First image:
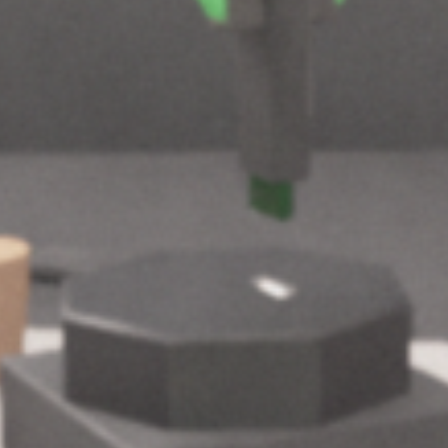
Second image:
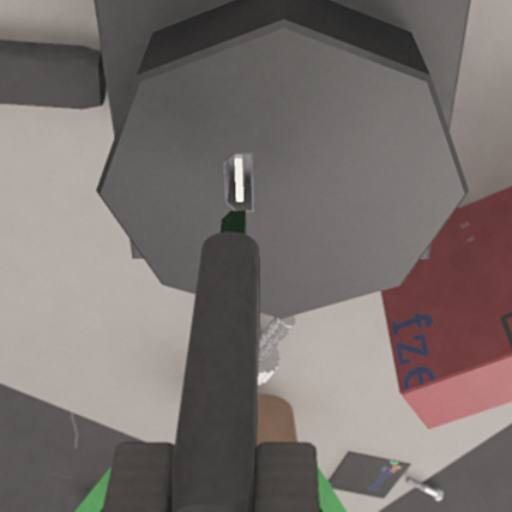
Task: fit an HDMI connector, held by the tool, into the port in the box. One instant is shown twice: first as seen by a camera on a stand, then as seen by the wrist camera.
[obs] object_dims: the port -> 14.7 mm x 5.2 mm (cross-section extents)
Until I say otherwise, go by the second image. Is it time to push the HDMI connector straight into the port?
Yes. It's lined up and straight, so slide it straight in.
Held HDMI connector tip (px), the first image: (273, 214)
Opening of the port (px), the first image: (274, 285)
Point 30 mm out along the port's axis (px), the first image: (274, 150)
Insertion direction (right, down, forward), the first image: [0.06, 0.95, 0.30]
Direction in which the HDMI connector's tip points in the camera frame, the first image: [0.06, 0.95, 0.30]
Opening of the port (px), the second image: (238, 183)
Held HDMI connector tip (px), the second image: (234, 238)
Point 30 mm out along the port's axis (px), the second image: (230, 296)
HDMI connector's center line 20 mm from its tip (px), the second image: (227, 326)
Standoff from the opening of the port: 1.6 cm
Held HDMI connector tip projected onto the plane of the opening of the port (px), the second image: (238, 184)
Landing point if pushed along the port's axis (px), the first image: (273, 285)
